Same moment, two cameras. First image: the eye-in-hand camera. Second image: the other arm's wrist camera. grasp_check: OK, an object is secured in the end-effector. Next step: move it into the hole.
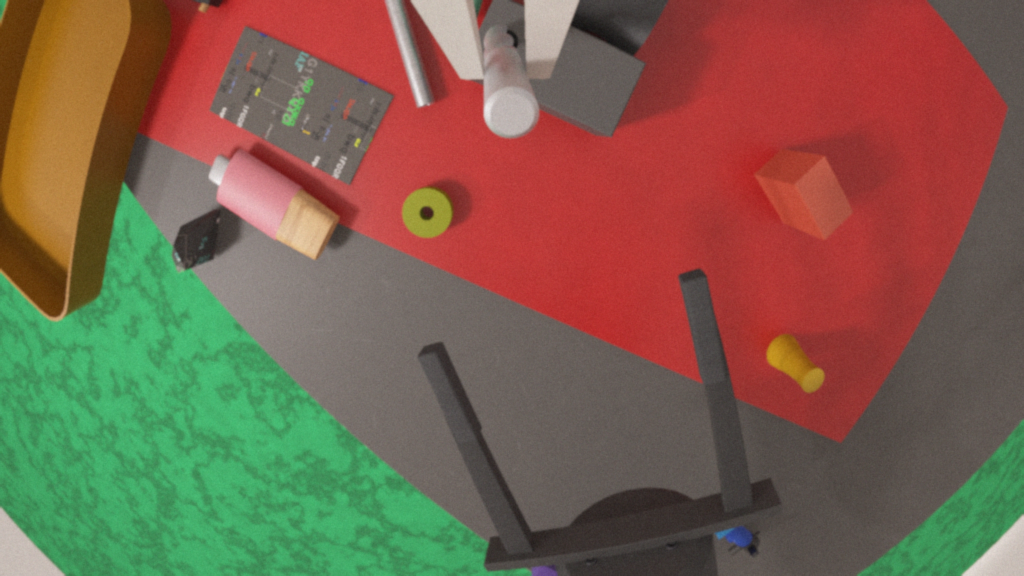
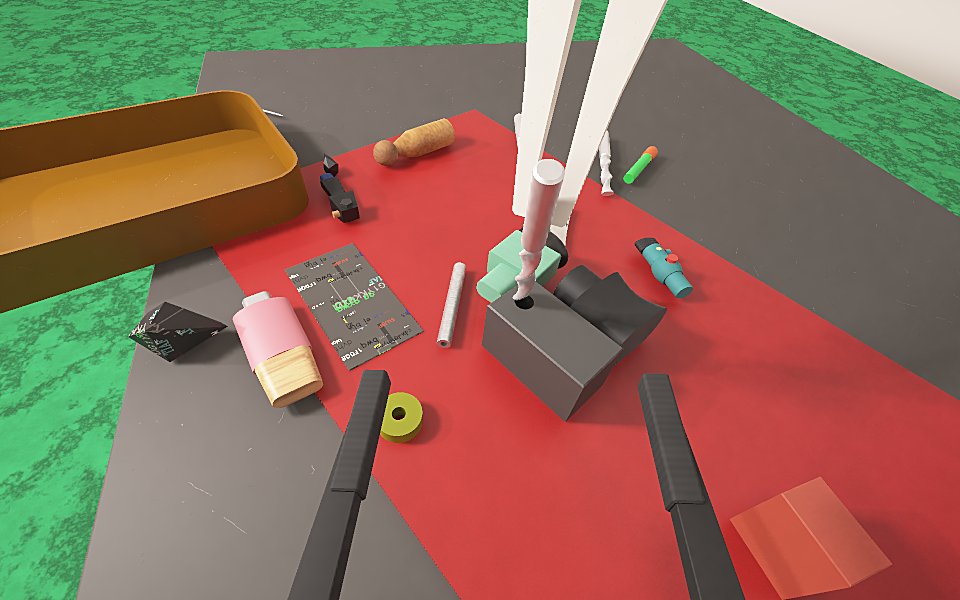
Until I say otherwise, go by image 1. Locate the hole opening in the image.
[504, 41]
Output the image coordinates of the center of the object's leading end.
[497, 35]
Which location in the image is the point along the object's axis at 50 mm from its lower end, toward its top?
[501, 56]
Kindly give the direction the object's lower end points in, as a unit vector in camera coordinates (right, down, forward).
[-0.05, -0.62, 0.78]
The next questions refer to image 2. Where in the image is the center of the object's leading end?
[521, 295]
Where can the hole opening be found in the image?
[524, 301]
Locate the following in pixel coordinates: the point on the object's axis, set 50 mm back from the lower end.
[529, 256]
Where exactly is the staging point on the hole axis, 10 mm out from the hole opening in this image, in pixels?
[527, 290]
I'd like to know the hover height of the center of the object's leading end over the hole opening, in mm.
1.5 mm
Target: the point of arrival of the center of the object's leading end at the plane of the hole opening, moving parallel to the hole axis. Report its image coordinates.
[520, 296]
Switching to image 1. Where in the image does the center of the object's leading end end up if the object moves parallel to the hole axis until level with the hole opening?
[497, 35]
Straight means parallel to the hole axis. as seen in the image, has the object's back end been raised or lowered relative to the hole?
it's been lowered.
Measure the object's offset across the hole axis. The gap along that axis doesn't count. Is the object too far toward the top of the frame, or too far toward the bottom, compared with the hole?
Too far toward the top
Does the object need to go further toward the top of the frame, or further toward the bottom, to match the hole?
Further toward the bottom
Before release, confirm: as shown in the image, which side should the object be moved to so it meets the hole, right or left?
Right
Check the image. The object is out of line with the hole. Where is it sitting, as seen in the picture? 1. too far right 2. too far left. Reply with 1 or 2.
2
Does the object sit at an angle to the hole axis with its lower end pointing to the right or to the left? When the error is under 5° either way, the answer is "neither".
neither
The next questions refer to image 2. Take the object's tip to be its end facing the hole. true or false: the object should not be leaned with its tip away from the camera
true
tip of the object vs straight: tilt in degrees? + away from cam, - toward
+20°
